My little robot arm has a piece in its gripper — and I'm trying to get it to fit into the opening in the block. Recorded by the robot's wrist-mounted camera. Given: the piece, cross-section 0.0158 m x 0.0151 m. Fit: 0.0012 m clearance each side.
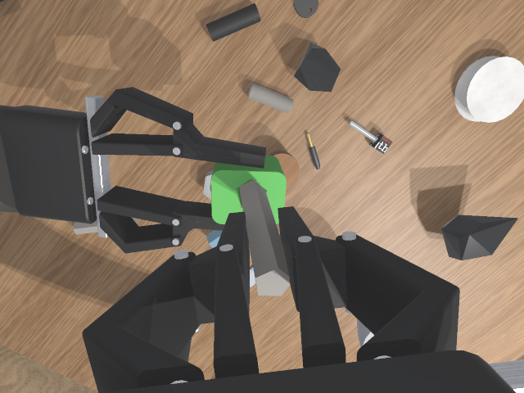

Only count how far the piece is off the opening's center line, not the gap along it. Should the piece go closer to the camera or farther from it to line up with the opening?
Farther
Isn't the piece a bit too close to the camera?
Yes
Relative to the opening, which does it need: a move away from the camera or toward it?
away
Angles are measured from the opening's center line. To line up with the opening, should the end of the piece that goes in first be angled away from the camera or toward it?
away
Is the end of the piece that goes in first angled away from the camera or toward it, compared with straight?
toward
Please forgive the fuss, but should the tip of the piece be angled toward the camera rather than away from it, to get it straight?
No
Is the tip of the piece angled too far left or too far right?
Too far left
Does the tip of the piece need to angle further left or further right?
Further right
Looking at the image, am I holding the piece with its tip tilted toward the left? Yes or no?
Yes
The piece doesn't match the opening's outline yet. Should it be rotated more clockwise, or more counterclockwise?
It should be rotated more counterclockwise.
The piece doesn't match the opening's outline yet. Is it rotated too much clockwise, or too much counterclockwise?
It's rotated too much clockwise.
